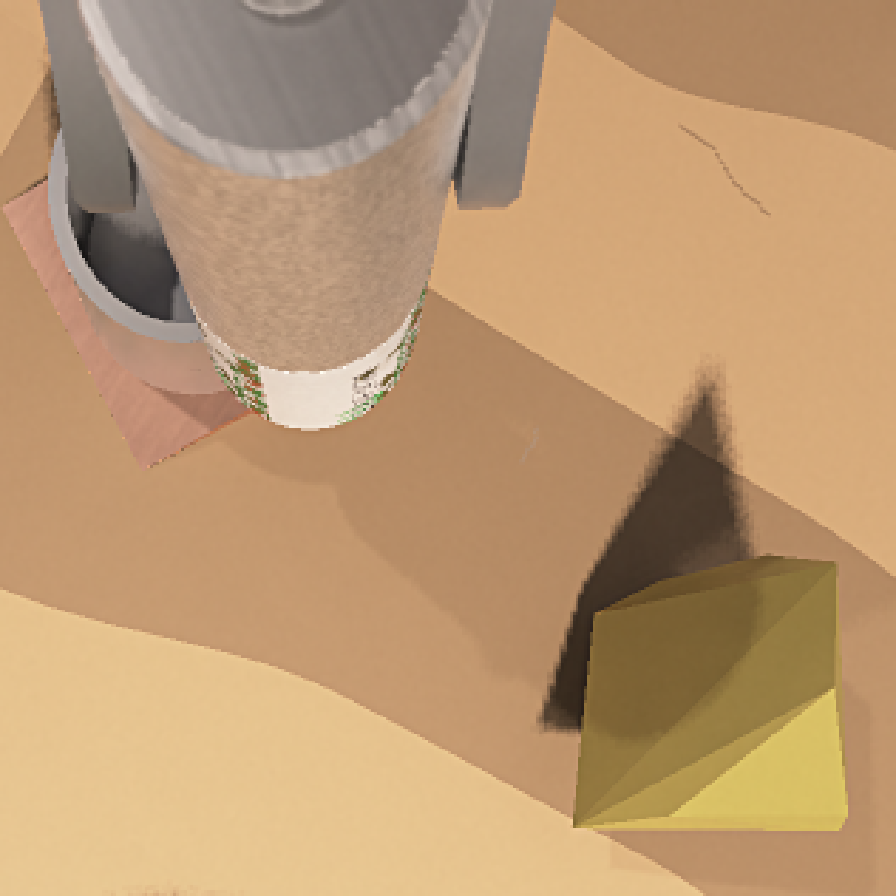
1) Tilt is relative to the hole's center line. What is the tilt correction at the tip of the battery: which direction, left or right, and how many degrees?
Left, 3°

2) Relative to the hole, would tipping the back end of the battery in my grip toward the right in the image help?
Yes

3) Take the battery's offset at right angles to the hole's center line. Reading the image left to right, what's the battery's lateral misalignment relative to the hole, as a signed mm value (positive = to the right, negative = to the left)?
+12.2 mm

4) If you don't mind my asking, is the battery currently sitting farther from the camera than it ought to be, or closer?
closer
